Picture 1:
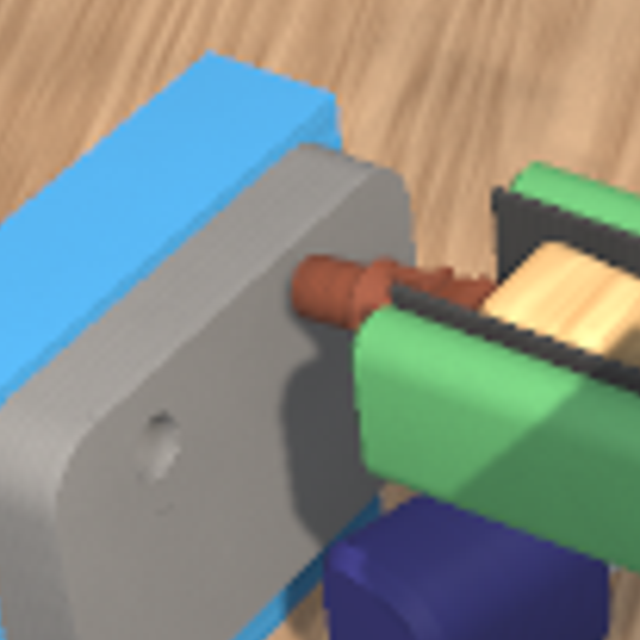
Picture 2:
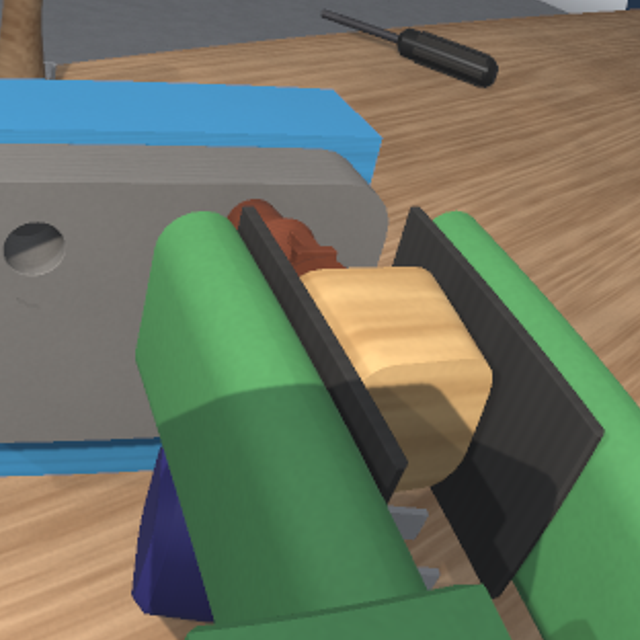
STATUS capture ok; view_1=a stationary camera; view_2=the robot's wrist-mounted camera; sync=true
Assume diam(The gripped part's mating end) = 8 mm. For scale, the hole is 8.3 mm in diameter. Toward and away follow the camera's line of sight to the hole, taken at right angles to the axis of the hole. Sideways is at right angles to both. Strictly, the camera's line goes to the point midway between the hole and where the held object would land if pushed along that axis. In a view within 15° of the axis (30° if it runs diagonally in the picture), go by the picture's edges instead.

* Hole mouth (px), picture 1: (156, 448)
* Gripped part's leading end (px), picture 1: (309, 285)
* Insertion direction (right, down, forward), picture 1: [-0.89, -0.34, 0.30]
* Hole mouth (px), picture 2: (34, 249)
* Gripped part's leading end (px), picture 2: (250, 225)
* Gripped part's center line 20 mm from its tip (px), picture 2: (308, 297)
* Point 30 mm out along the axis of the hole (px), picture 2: (68, 403)
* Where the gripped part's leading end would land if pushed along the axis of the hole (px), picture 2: (245, 218)
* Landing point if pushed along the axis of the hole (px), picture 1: (297, 281)
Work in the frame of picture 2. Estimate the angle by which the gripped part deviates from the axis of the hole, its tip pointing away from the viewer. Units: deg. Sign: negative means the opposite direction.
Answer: +6
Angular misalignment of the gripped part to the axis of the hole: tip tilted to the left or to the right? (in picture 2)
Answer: Left
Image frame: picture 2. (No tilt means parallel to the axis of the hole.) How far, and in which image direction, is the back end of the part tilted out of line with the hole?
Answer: 3° to the right
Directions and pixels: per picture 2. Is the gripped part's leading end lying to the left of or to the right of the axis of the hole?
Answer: Right
